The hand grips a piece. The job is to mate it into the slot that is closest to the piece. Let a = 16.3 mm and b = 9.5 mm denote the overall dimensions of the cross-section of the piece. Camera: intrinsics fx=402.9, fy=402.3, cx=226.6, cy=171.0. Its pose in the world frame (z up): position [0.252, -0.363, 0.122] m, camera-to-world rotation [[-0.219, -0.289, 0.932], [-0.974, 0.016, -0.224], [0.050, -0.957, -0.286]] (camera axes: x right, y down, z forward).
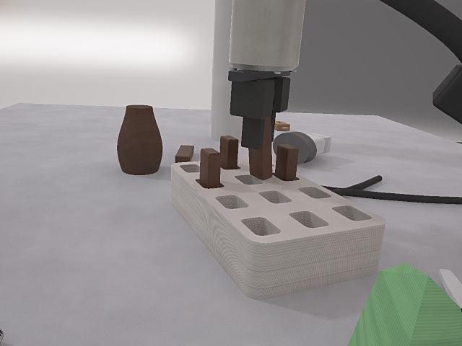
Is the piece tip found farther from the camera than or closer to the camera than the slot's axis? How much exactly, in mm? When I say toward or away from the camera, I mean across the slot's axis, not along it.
Hard to tell from this view: somewhere between 0 mm and 11 mm farther. A closer look or another angle would help.

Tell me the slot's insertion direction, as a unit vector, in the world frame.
[0.00, 0.00, -1.00]

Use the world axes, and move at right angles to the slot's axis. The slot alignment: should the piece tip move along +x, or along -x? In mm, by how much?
3 mm -x

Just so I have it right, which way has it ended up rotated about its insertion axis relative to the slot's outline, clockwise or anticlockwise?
Anticlockwise

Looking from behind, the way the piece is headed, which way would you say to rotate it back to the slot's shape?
Clockwise.

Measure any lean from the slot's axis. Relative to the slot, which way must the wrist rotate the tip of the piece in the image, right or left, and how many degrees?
Left, 6.1 degrees

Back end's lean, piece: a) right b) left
b

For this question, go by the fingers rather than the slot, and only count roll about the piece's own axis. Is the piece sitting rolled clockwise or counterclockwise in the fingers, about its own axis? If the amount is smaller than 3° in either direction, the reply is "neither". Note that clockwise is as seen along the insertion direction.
clockwise

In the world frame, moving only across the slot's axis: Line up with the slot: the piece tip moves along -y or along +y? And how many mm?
10 mm +y

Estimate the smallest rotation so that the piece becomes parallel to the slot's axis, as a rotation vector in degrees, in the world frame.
[8, 4, 0]

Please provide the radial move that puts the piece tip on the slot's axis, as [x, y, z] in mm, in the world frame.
[-2.9, 10.1, 0.0]
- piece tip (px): [261, 176]
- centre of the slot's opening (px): [248, 179]
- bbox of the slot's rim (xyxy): [232, 174, 265, 185]
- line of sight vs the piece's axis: 67.2°
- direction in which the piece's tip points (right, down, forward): [0.07, 0.93, 0.37]
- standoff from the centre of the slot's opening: 1 mm
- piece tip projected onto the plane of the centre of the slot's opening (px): [260, 178]
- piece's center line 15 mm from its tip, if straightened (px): [262, 156]
